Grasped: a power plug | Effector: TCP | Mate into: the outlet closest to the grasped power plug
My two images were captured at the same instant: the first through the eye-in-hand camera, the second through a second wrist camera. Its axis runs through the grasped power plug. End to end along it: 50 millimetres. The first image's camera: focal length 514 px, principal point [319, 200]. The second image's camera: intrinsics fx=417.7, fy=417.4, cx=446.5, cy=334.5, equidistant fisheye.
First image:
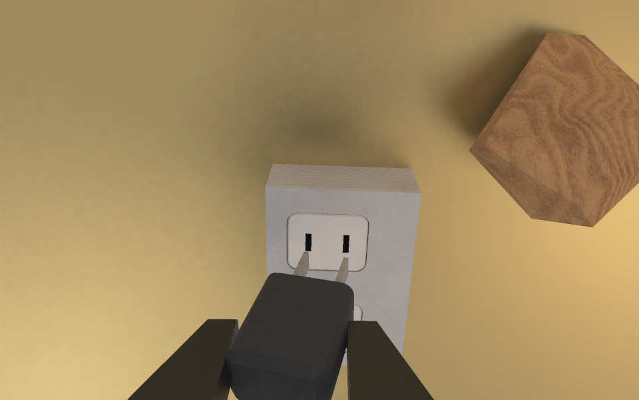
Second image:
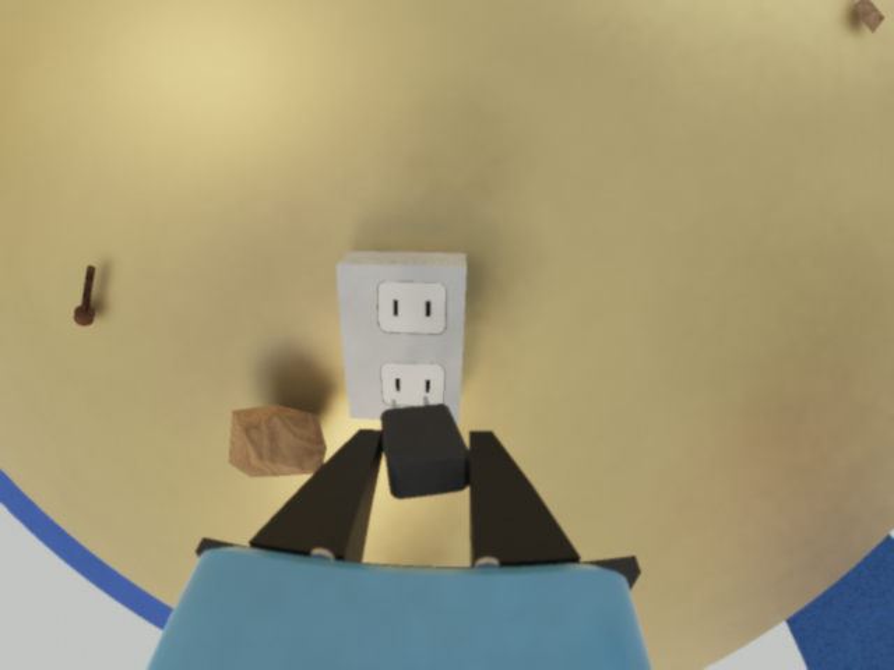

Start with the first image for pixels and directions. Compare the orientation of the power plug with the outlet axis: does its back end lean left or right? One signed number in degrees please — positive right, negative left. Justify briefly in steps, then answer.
Tip at [326, 262]
30 mm back along its center line: [298, 330]
If it were straight, that would be at [324, 322]
The difference has a component of 26.4 px left
At about 3.81 px/mm, that's 26.4 / 3.81 = 6.9 mm
Its back end leans asin(6.9 / 30) = 13° that way, so its tip points right
Answer: -13

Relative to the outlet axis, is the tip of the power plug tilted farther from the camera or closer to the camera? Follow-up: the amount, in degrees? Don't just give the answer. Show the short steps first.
Tip at [326, 262]
30 mm back along its center line: [298, 330]
If it were straight, that would be at [324, 322]
The difference has a component of 11.1 px farther from the camera
At about 3.1 px/mm, that's 11.1 / 3.1 = 3.6 mm
Its back end leans asin(3.6 / 30) = 7° that way, so its tip points closer to the camera
Answer: 7° closer

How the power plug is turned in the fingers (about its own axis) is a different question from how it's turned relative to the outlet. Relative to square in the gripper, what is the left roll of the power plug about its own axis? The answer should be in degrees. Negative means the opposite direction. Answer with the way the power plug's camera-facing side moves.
1

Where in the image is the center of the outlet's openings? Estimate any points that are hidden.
[327, 243]

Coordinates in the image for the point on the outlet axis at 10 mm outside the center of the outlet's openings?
[326, 258]

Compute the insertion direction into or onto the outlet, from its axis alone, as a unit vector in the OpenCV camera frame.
[0.03, -0.41, 0.91]

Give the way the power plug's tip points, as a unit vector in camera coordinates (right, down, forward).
[0.26, -0.50, 0.83]

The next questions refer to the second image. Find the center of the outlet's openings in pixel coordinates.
[412, 385]

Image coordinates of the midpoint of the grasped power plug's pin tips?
[409, 404]

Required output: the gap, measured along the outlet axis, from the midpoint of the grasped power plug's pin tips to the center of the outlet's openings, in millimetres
13.3

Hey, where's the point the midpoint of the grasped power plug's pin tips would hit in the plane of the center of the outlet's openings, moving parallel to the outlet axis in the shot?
[412, 386]

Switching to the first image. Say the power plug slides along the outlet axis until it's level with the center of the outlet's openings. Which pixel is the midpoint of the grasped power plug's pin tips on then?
[327, 241]

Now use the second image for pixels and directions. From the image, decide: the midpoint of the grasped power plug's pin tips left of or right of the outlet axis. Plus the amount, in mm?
0.2 mm right
